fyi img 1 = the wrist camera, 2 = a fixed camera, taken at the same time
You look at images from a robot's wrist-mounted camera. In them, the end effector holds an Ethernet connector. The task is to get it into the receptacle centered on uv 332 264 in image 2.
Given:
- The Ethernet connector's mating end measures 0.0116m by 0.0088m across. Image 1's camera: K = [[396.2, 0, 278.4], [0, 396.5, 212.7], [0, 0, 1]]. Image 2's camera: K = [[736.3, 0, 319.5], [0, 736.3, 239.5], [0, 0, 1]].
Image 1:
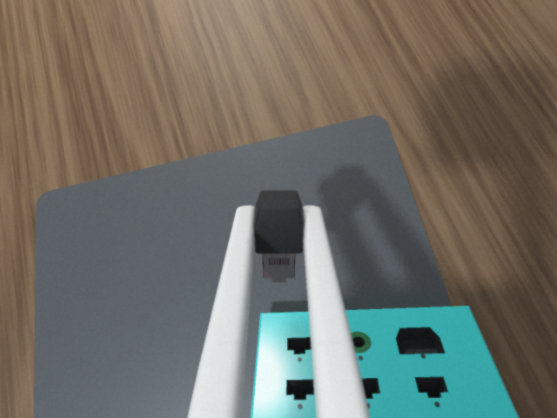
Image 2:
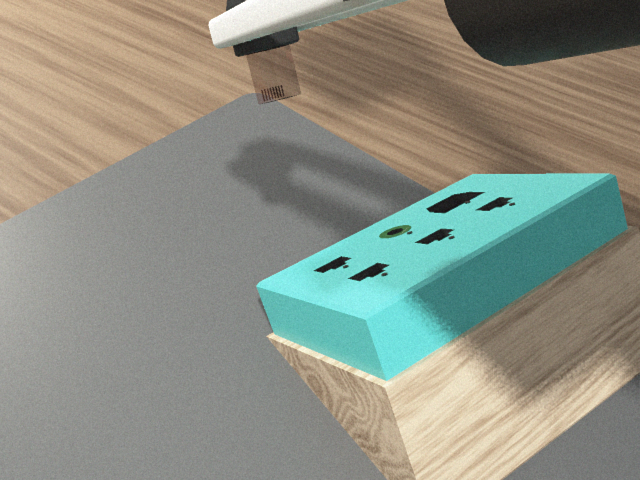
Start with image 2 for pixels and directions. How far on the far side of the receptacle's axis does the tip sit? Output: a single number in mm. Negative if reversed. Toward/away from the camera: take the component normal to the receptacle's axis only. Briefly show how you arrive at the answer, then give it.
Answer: Image 2: tip at (279, 99), receptacle at (332, 264)
Image 1: tip at (278, 272), receptacle at (299, 343)
Let g be the gap along the axis, d the offset away from image 2's camera, and s the offset to the right in image 2
s ≈ 1.2 mm
In image 2 it looks 52.3 mm out along the axis: 0.95 g + 0.3 d = 52.3
In image 1 it looks -4.8 mm across the axis (right is positive): 0.53 d + 0.85 s = -4.8
Solving: g = 58.5 mm, d = -11.0 mm
Answer: -11.0
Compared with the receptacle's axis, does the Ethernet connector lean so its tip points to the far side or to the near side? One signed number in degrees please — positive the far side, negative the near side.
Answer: -2
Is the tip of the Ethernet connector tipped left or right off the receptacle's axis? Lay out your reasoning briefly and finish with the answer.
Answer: Tip at (279, 99)
10 mm back along its center line: (271, 66)
If it were straight, that would be at (268, 67)
The difference has a component of 3.0 px right
At about 3.35 px/mm, that's 3.0 / 3.35 = 0.9 mm
Its back end leans asin(0.9 / 10) = 5° that way, so its tip points left
Answer: Left
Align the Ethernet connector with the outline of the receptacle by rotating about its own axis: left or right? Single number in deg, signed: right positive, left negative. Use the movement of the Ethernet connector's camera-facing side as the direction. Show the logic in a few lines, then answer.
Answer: Across its tip, its midline runs from (263, 103) to (295, 95)
Matched to the receptacle, that would run from (263, 103) to (296, 95)
So it's rolled about 2° right
Answer: -2
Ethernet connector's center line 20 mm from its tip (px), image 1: (278, 230)
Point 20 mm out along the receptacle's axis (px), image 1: (296, 316)
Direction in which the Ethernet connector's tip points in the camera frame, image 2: [0.23, 0.95, 0.22]
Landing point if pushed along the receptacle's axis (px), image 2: (339, 272)
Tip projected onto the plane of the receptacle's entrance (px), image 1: (291, 363)
